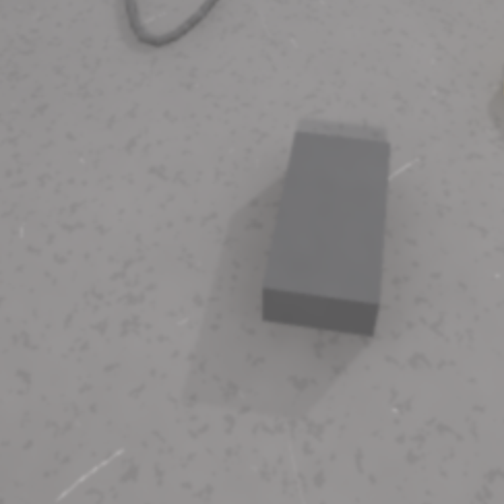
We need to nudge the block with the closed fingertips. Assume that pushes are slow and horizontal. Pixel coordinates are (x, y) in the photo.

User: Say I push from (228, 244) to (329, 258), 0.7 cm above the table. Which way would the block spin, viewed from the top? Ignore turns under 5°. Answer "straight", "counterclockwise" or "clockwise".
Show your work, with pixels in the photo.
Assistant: In the photo, it goes mostly right.
The center of mass is at (331, 225). Projected to the push's height, it's at (330, 231).
The push's line passes below the center of mass.
Pushing right, below the center of mass, turns it counterclockwise.
Answer: counterclockwise
